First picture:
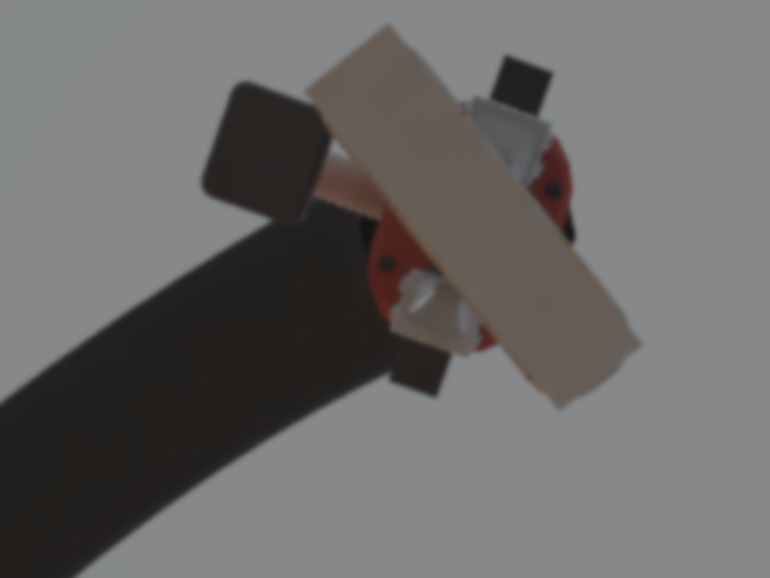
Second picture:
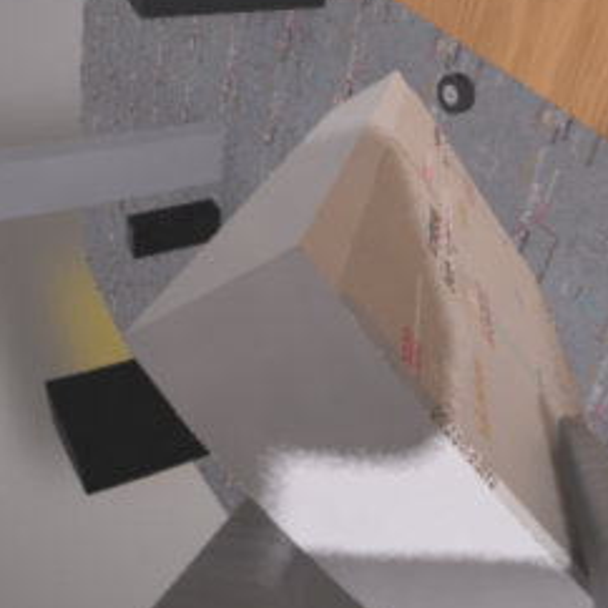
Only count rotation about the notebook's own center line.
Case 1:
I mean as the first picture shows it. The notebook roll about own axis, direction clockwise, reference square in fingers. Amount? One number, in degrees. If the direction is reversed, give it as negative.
+31.5
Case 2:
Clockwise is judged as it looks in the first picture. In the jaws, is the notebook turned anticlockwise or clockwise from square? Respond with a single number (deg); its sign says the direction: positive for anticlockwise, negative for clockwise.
-31.5
